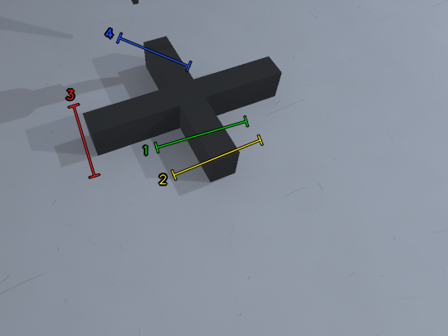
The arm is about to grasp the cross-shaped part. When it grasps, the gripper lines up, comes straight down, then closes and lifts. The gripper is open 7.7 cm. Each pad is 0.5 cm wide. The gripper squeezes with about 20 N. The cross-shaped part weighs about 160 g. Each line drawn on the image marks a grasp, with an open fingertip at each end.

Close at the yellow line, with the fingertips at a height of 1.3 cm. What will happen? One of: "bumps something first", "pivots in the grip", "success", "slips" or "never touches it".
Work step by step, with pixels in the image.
Open fingertips: (173, 175) and (260, 140)
Way in: clear.
The fingers overlap it by 1.6 cm from their tips.
Width at the pads: 2.1 cm
Once gripped, the pads press on it head-on.
Weight: about 160 g
Center of mass: (186, 104), 5.9 cm horizontally from the middle of where it's gripped
The pads can hold that.
Answer: success
